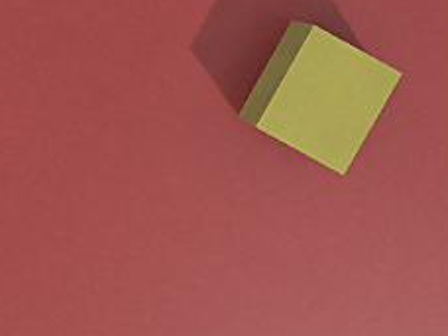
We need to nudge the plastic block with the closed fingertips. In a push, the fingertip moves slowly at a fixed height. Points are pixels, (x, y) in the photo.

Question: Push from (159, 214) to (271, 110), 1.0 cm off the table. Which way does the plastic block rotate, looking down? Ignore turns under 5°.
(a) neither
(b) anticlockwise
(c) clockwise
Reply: c
